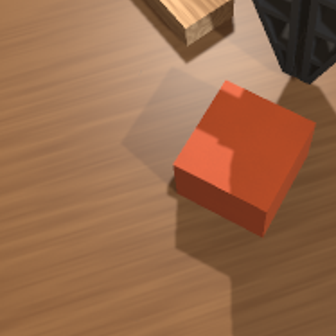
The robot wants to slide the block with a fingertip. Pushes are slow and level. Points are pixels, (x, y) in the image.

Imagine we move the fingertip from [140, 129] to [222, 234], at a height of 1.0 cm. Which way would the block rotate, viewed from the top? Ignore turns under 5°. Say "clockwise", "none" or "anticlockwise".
anticlockwise
